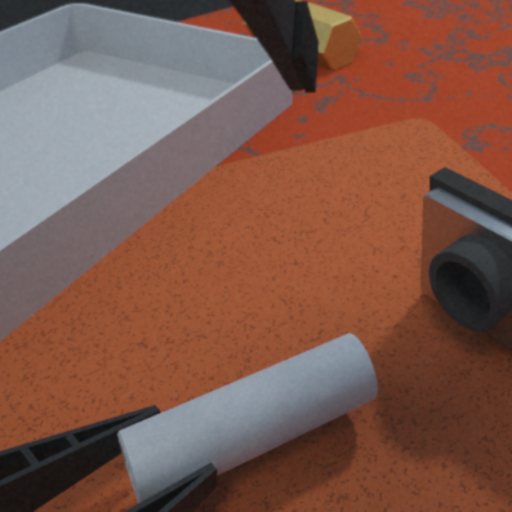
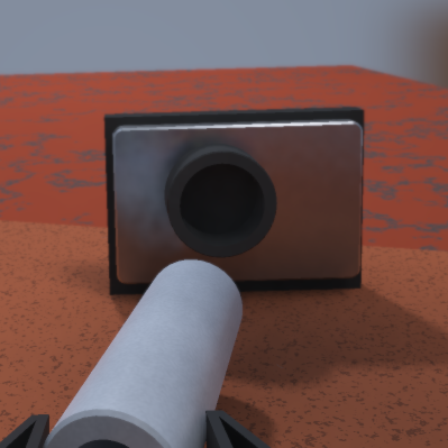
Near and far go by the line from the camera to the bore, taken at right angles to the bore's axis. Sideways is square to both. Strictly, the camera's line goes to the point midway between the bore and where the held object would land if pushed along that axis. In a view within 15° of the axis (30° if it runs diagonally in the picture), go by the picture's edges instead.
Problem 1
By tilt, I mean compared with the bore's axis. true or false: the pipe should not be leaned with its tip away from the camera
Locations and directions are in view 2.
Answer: true

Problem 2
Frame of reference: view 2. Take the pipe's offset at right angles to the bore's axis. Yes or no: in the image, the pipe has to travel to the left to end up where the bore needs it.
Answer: No

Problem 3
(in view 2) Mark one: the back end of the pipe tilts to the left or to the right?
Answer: left

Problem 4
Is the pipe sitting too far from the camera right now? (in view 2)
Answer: Yes

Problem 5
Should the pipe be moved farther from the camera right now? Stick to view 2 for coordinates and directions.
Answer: No
